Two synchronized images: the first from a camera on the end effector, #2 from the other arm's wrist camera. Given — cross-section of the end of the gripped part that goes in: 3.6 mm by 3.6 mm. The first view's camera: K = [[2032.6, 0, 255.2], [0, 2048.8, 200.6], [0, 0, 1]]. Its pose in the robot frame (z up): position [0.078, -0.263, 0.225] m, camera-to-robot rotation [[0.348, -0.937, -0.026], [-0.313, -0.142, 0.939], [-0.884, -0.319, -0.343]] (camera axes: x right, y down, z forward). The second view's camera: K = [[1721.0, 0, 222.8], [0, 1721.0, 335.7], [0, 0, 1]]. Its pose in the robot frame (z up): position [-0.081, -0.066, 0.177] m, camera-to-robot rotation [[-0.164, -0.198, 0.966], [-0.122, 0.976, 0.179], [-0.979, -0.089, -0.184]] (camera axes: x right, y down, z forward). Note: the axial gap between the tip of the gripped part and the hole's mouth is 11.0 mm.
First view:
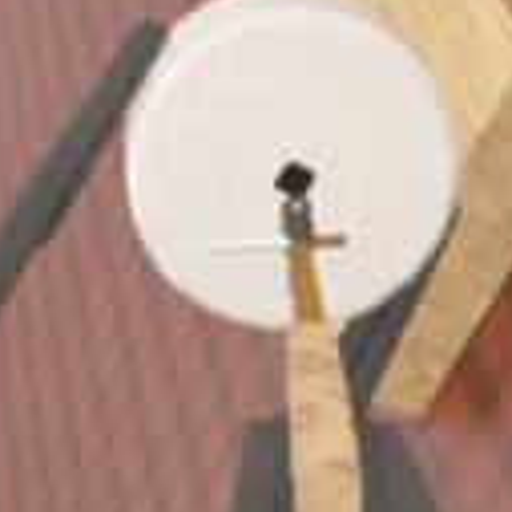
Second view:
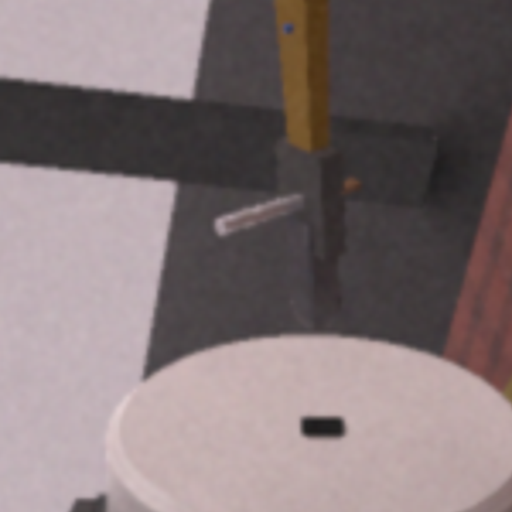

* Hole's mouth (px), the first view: (295, 180)
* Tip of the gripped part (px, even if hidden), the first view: (295, 208)
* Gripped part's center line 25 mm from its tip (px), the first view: (302, 278)
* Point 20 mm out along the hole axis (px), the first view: (311, 236)
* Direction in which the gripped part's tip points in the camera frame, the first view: [-0.01, -0.29, 0.96]
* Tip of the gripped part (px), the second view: (316, 325)
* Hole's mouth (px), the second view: (322, 426)
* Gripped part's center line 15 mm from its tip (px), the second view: (309, 173)
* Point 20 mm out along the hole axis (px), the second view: (330, 233)
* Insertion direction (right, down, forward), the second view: [-0.01, 0.90, 0.44]
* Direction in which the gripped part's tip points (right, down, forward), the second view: [0.06, 0.89, 0.45]
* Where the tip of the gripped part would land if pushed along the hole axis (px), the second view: (313, 428)
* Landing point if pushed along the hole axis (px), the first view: (286, 179)
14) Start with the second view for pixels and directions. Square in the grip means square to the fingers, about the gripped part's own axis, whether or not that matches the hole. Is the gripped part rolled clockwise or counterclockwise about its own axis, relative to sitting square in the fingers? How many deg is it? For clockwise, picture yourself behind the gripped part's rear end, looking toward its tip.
Hard to tell from this view: somewhere between 10° clockwise and 23° counterclockwise. A closer look or another angle would help.
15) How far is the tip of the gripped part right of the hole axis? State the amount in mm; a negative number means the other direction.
-0.9
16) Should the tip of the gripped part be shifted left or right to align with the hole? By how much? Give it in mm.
0.9 mm right
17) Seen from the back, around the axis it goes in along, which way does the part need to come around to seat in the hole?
Clockwise
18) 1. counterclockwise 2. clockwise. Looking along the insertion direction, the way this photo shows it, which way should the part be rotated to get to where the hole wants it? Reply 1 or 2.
2
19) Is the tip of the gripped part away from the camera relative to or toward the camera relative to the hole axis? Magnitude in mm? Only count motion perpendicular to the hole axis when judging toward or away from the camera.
0.5 mm toward
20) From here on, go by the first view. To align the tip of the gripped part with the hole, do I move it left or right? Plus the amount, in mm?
0.9 mm right
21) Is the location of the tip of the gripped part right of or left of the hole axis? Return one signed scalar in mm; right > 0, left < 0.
-0.9
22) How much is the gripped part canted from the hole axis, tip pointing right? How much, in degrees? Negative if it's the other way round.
3
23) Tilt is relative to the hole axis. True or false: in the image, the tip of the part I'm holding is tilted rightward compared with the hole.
True
